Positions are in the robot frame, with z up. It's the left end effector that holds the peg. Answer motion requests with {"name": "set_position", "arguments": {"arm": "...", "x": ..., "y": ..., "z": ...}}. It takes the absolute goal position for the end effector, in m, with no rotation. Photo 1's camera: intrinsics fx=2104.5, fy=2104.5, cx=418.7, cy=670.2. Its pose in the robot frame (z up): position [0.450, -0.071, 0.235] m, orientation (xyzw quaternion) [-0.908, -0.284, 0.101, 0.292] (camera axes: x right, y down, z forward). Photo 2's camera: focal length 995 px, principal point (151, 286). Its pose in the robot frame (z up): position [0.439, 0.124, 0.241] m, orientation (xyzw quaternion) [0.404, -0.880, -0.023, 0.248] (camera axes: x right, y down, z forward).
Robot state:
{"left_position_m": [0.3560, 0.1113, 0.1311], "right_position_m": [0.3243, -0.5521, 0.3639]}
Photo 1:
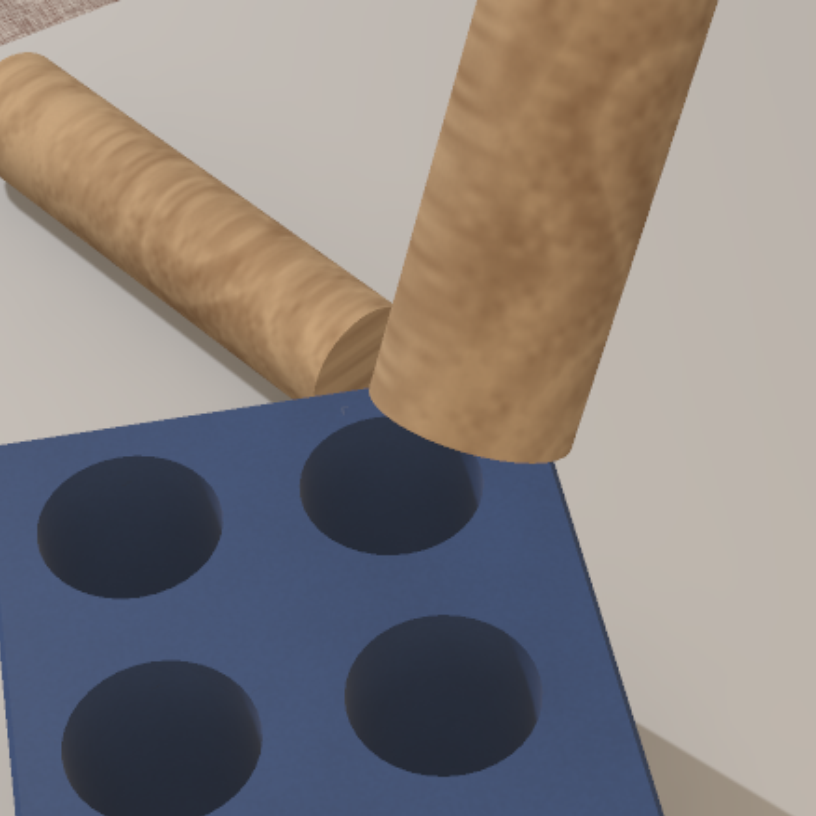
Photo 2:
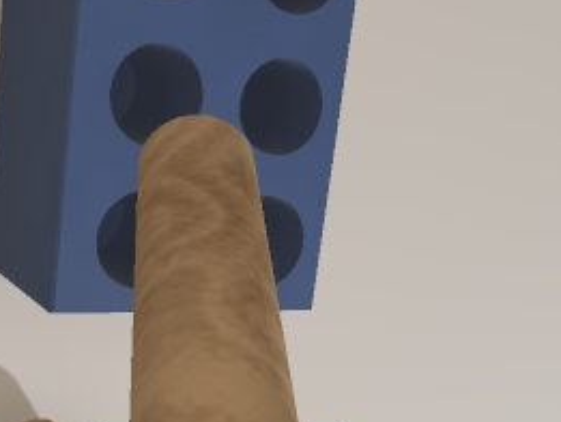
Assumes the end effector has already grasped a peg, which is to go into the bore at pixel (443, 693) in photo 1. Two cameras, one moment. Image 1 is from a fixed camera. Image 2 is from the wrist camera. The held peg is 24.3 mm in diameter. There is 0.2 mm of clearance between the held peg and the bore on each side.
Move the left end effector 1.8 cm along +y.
{"name": "set_position", "arguments": {"arm": "left", "x": 0.3560, "y": 0.1293, "z": 0.1311}}
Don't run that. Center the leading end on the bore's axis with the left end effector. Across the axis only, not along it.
{"name": "set_position", "arguments": {"arm": "left", "x": 0.3610, "y": 0.0979, "z": 0.1311}}
